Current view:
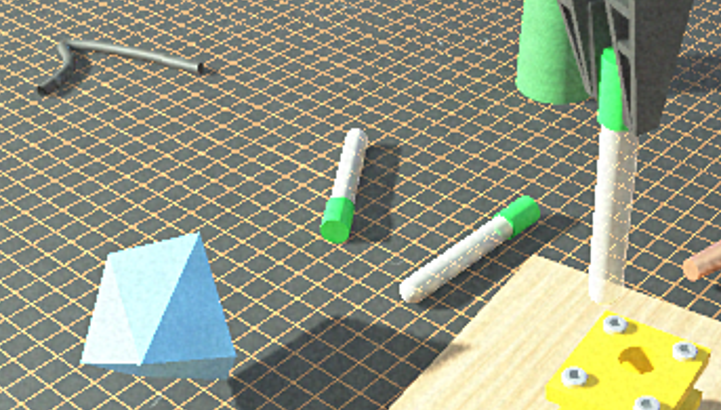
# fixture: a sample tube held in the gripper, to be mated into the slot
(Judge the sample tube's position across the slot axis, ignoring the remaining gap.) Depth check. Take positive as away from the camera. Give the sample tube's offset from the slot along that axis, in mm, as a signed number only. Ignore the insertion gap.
+2.0

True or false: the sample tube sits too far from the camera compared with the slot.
True

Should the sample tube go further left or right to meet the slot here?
right

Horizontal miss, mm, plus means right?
-10.7 mm

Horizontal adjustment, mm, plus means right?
10.7 mm
